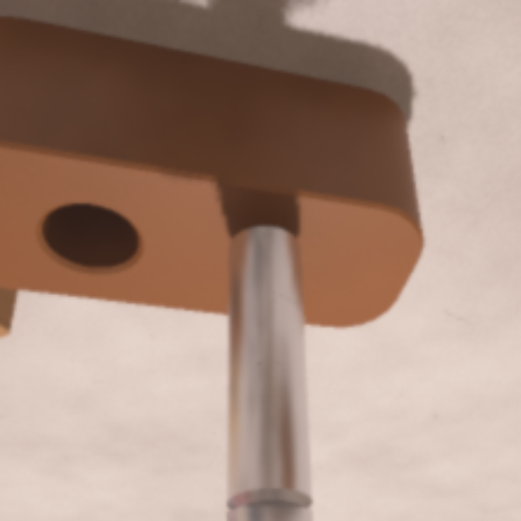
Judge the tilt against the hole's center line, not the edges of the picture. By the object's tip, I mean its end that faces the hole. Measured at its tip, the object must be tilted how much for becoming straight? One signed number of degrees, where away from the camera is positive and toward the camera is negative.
+3°
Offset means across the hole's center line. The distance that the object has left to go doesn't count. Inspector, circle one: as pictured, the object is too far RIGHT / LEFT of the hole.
Right
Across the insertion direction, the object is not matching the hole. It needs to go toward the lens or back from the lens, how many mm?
Back from the lens, 6.0 mm.
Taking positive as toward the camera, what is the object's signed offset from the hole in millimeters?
+6.0 mm
